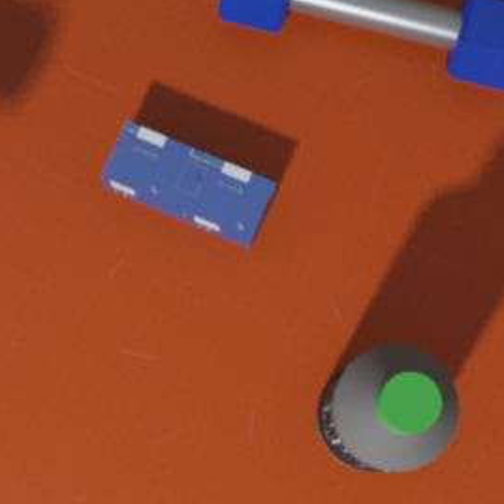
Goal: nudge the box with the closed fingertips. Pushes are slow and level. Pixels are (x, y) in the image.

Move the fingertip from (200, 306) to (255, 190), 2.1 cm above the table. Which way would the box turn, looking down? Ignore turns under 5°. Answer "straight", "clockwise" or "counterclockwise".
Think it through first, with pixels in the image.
In the image, it goes mostly up.
The center of mass is at (188, 185).
The push's line passes right of the center of mass.
Pushing up, right of the center of mass, turns it counterclockwise.
Answer: counterclockwise
